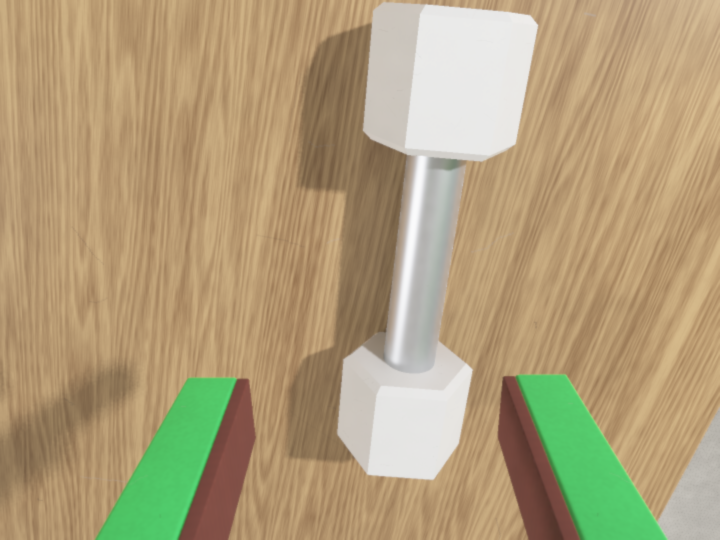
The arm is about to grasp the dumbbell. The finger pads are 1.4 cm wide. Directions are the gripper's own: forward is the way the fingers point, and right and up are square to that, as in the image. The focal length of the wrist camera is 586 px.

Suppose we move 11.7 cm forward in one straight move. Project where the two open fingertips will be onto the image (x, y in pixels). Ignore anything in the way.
[310, 216] and [436, 214]

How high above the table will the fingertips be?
5.2 cm

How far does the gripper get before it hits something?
All the way
